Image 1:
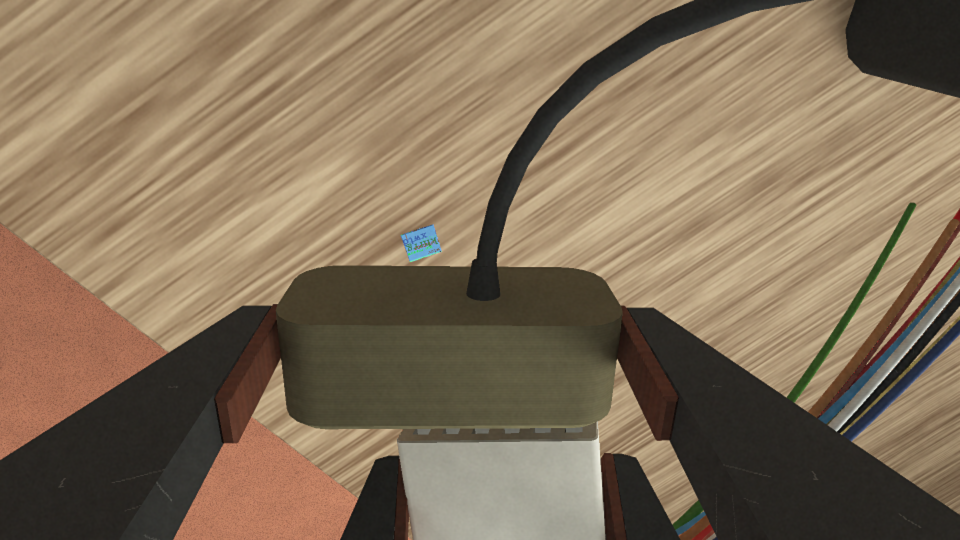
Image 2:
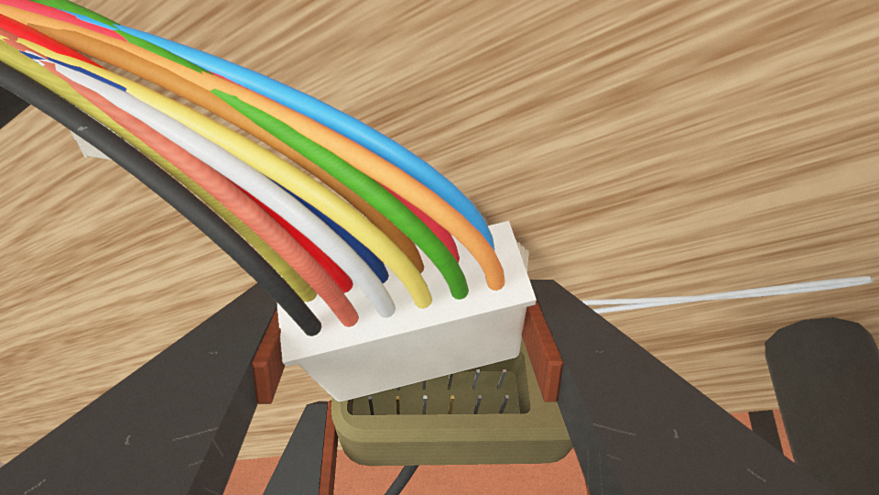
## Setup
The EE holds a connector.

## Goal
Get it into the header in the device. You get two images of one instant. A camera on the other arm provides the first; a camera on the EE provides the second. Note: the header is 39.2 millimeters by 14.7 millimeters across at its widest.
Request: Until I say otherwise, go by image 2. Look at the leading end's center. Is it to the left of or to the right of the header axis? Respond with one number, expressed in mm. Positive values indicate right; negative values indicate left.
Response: -4.3
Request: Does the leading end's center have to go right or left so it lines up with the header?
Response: Right
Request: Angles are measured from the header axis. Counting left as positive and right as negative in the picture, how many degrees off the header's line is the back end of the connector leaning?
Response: 7°
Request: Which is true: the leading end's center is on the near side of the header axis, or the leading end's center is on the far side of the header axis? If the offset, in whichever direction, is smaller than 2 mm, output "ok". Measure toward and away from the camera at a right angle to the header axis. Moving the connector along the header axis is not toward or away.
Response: Far side
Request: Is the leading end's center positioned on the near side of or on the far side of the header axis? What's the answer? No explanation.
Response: Far side
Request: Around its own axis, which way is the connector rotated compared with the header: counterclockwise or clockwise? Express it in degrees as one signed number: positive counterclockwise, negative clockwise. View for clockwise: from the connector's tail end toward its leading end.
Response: 12
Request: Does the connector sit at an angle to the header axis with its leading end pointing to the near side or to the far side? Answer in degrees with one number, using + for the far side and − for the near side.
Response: 8
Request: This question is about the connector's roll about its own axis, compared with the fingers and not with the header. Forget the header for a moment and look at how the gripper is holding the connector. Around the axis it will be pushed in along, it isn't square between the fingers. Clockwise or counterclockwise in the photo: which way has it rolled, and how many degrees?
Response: counterclockwise, 12 degrees
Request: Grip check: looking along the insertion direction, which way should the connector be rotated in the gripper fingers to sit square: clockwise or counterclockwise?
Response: Clockwise
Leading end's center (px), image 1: (498, 421)
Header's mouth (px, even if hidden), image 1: (480, 395)
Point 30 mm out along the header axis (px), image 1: (476, 519)
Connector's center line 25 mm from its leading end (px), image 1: (510, 528)
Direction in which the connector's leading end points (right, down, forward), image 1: [-0.11, -0.96, -0.25]
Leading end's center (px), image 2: (421, 346)
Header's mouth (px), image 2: (439, 381)
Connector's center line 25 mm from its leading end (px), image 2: (405, 300)
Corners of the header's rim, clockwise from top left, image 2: (351, 350), (523, 350), (531, 413), (346, 415)
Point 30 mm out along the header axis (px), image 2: (446, 314)
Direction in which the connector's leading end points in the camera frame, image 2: [0.08, 0.47, 0.88]
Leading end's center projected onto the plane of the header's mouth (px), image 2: (420, 363)
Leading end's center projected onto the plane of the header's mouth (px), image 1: (499, 383)
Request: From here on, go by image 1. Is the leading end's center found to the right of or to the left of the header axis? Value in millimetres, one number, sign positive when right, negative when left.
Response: 3.7
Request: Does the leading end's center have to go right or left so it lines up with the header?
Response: Left
